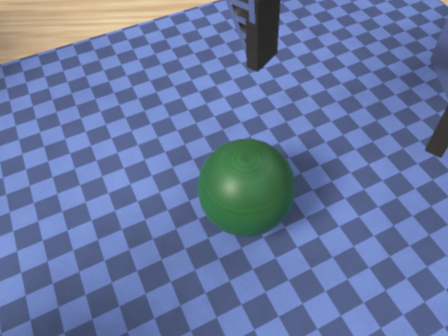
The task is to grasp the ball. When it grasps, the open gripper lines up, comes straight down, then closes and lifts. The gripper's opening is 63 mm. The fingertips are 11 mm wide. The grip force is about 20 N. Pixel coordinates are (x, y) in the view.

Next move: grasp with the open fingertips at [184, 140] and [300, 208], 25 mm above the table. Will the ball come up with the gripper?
Yes.
